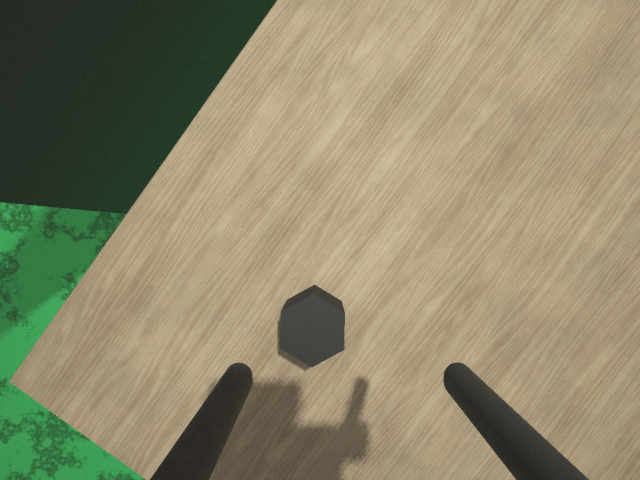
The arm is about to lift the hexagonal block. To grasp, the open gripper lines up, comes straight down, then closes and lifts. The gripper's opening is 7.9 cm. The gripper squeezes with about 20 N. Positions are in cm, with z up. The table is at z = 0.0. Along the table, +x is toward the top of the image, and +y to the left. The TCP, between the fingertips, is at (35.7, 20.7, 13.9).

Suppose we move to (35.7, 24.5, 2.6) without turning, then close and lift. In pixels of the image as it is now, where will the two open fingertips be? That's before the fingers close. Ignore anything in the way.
(236, 310) and (337, 310)

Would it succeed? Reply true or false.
false

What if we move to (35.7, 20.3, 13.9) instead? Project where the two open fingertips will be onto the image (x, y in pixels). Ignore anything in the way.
(262, 377) and (451, 377)

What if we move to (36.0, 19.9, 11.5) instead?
(280, 349) and (439, 349)

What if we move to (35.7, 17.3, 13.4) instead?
(333, 372) and (515, 372)

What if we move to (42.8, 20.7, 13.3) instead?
(255, 208) and (438, 207)
